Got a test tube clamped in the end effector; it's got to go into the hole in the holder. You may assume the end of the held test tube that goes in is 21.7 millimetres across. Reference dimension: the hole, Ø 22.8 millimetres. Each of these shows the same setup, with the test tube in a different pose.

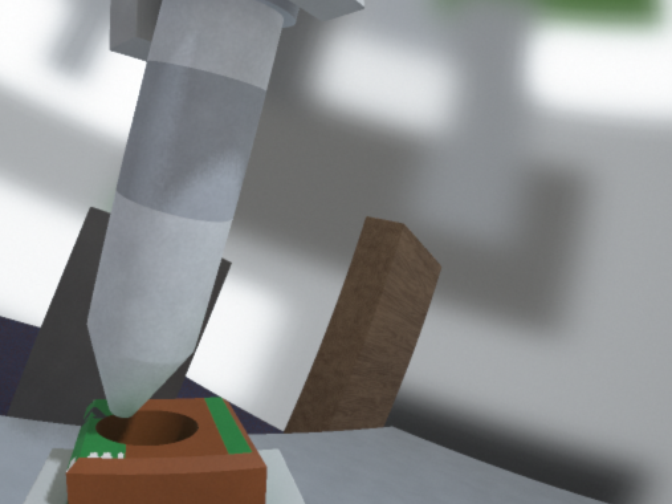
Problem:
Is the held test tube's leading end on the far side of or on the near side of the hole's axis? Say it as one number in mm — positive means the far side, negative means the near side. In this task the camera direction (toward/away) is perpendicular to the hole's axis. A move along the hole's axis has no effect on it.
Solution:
-4
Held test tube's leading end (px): [121, 409]

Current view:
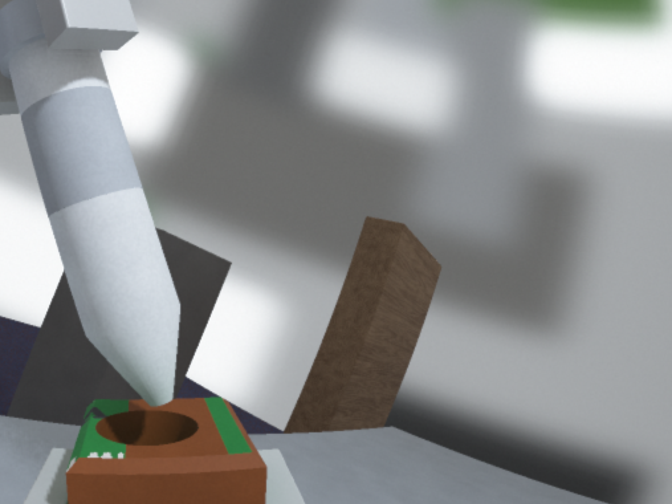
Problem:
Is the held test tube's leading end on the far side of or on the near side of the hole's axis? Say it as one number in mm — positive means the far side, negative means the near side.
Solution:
1
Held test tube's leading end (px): [161, 401]
